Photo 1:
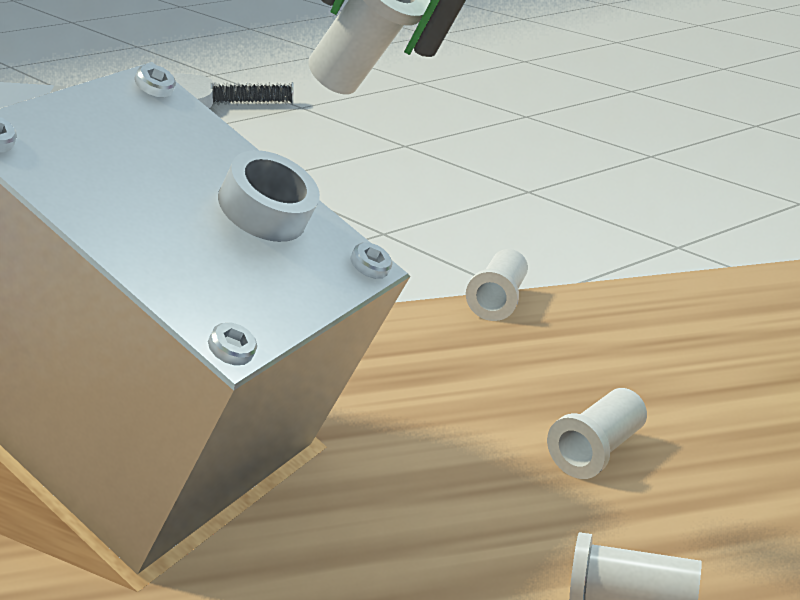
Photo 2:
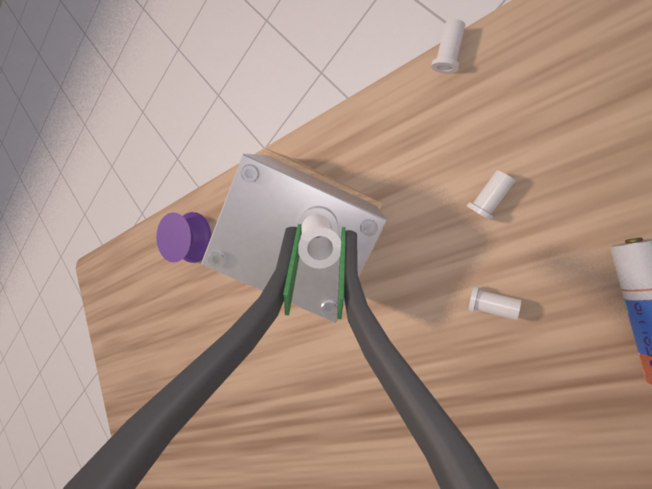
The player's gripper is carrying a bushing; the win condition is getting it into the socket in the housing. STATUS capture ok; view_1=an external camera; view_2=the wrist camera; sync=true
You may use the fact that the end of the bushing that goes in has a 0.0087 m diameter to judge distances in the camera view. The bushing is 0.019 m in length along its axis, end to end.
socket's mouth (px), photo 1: x=276, y=181
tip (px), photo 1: x=333, y=72
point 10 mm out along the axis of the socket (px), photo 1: x=299, y=132
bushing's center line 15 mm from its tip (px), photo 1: x=383, y=3
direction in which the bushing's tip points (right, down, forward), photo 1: [-0.52, 0.57, 0.64]
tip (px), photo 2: x=315, y=227
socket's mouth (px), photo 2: x=317, y=228
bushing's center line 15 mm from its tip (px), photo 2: x=319, y=243
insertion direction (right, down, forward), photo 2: [0.04, -0.24, 0.97]
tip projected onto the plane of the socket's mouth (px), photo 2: x=319, y=217
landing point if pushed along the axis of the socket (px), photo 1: x=285, y=170
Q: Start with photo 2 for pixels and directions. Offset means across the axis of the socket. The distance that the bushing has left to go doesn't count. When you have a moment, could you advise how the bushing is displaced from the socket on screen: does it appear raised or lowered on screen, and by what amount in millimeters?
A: Raised, 4 mm
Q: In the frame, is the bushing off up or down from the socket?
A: up
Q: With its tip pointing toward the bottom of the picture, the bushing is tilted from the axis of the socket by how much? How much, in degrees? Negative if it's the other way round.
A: -6
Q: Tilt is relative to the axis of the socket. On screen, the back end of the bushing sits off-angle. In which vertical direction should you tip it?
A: Up
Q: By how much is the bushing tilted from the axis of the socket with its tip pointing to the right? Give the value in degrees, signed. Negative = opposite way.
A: -8
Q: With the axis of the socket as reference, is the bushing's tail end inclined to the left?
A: no
